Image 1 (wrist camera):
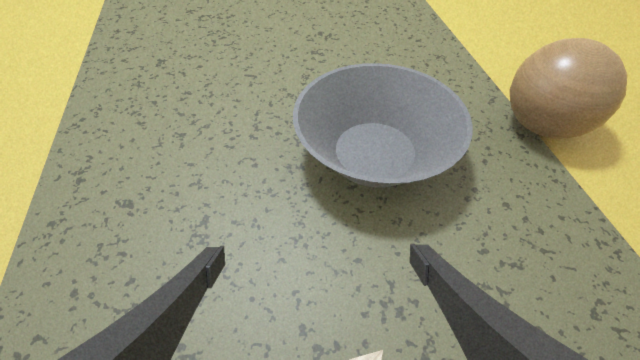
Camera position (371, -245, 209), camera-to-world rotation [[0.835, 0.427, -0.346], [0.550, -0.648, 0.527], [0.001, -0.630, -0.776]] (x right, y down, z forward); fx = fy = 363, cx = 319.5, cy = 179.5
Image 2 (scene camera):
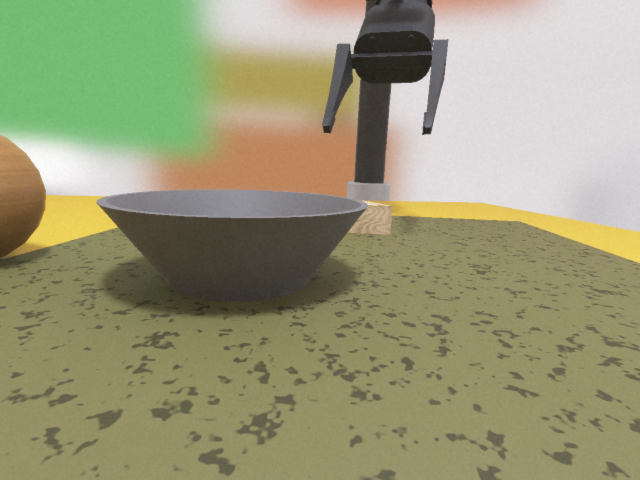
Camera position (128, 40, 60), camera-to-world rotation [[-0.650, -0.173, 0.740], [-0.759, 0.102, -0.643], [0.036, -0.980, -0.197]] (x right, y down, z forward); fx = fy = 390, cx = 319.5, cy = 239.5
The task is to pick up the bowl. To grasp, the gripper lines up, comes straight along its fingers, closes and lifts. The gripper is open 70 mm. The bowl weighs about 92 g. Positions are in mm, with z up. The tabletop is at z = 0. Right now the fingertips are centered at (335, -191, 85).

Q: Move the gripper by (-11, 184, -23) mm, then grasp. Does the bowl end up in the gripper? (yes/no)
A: no

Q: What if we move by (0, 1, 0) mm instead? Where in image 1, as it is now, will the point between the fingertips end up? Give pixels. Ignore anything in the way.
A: (318, 252)

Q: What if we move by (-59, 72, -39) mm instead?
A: (303, 148)

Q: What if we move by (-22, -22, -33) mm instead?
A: (248, 300)

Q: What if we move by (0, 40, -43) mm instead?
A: (359, 235)
